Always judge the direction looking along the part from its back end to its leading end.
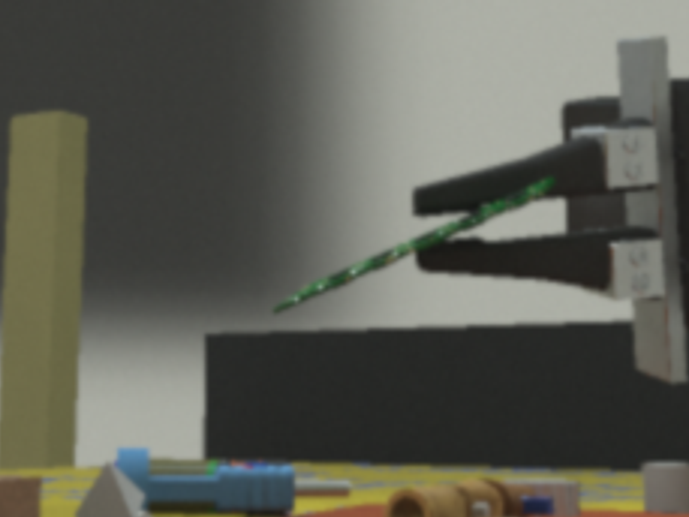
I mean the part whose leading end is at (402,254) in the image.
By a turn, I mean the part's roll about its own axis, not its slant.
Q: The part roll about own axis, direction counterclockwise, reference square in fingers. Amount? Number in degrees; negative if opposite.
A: -22

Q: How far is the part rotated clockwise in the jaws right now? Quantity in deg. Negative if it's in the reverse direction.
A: 22
